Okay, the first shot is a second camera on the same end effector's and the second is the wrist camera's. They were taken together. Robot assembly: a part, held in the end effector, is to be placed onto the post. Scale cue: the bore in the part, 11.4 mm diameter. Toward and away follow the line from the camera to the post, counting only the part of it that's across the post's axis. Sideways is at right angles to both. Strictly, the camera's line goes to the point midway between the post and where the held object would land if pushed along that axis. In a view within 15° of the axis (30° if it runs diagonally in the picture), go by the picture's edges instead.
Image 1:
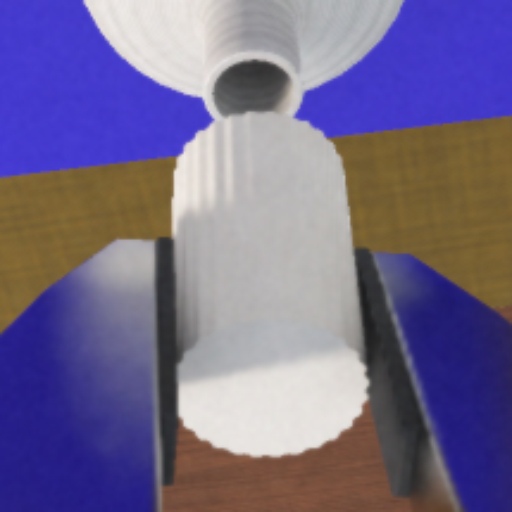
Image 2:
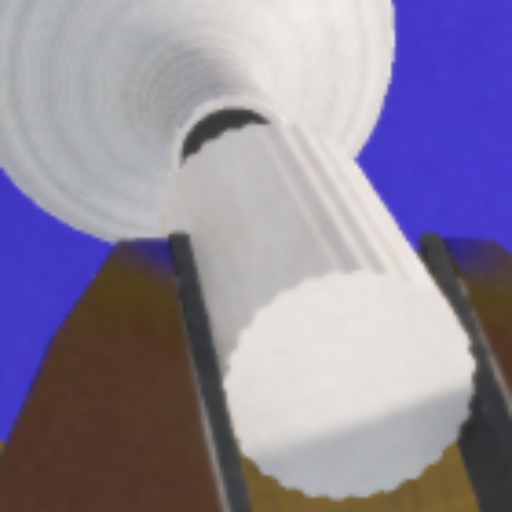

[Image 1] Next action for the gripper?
It's lined up and straight, so slide it straight on.
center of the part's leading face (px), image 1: (258, 180)
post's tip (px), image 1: (253, 93)
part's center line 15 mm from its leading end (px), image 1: (263, 277)
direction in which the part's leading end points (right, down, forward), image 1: [0.02, -0.65, 0.76]
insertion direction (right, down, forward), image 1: [0.02, -0.65, 0.76]
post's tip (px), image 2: (232, 156)
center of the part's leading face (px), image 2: (265, 223)
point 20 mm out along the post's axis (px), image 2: (276, 245)
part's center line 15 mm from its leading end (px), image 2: (304, 298)
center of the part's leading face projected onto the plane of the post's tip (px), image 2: (232, 156)
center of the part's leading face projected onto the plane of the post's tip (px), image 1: (253, 94)
